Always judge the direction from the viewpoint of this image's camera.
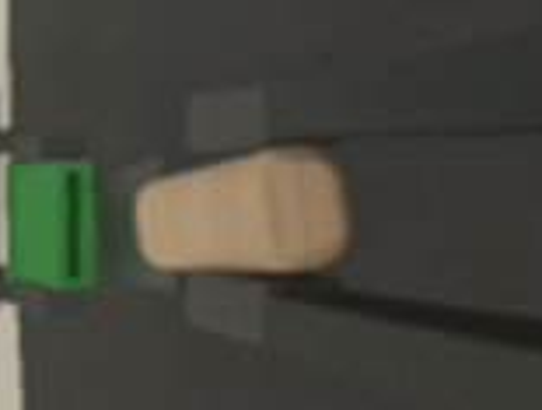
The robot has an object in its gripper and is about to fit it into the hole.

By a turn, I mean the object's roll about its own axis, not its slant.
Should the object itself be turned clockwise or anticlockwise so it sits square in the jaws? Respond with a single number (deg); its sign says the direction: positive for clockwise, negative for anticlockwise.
7
